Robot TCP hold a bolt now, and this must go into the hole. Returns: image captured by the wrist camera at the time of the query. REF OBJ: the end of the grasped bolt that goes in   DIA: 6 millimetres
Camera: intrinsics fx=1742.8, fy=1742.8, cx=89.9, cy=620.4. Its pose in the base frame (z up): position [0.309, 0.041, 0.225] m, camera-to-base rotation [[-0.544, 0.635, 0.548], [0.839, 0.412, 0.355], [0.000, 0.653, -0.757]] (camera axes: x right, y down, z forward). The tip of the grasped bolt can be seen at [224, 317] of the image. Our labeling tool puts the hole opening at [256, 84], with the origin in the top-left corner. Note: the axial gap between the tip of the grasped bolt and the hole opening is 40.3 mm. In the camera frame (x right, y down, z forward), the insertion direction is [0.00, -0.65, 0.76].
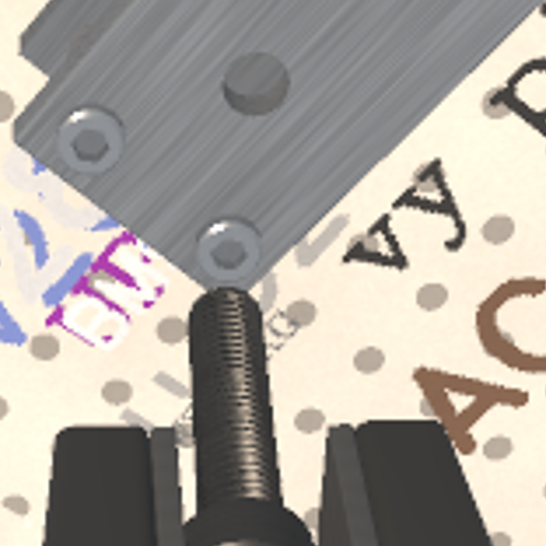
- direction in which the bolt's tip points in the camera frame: [0.02, -0.64, 0.77]
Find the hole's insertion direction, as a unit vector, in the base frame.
[0.00, 0.00, -1.00]
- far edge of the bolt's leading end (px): [229, 349]
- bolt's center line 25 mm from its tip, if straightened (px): [246, 510]
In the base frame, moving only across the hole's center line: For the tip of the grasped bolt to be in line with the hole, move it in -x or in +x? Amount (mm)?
-x, 4.1 mm
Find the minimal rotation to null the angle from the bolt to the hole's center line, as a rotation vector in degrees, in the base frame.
[-2, 0, 0]
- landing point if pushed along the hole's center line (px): [200, 99]
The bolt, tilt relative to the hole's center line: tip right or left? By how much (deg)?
right, 0.9°
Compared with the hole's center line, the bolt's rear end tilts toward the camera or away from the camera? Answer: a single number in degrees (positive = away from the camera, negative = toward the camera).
-1.2
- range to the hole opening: 17.5 cm
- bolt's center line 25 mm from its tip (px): [239, 504]
